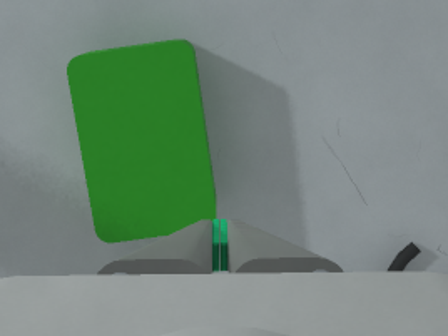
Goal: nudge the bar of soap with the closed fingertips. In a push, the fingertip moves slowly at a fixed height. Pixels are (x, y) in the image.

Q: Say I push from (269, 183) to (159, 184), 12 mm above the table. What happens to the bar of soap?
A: It slides, and turns clockwise by about 30° (seen from above).

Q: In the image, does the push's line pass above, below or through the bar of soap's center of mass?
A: Below it

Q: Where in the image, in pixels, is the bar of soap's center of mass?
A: (146, 139)

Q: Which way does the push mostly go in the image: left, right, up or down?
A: left
